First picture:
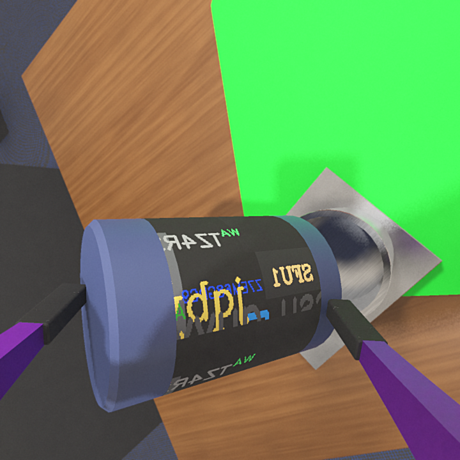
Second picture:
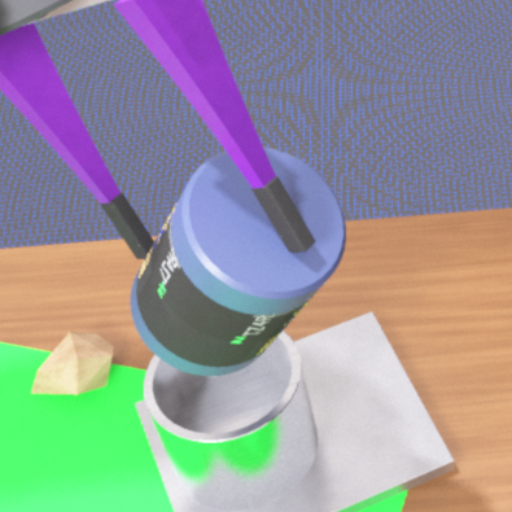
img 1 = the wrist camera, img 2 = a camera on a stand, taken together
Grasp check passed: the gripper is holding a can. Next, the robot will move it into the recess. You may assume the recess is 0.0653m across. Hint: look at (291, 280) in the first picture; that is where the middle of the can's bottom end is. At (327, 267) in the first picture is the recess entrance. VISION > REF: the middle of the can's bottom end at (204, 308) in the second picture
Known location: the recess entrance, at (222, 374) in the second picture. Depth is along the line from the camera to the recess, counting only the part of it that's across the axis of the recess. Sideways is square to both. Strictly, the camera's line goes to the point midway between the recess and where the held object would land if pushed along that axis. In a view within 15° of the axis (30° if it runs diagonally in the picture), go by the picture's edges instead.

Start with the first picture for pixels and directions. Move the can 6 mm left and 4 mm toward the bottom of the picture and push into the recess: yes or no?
No. That move goes the wrong way. Swing the can's tail end 31° right, pivoting on its leading end. Move the can 6 mm right and 4 mm toward the bottom of the picture. Then push it straight in.
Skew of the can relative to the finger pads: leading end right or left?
Right
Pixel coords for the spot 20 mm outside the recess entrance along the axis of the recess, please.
(320, 273)
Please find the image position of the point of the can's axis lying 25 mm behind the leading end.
(249, 287)
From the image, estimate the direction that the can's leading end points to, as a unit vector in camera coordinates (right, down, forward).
[0.85, -0.04, 0.52]
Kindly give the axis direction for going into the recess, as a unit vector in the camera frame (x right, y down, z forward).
[0.46, -0.08, 0.88]
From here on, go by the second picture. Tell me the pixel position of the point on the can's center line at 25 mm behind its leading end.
(220, 285)
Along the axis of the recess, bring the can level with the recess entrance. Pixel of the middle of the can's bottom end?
(228, 384)
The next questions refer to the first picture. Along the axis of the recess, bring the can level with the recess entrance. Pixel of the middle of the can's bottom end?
(318, 261)
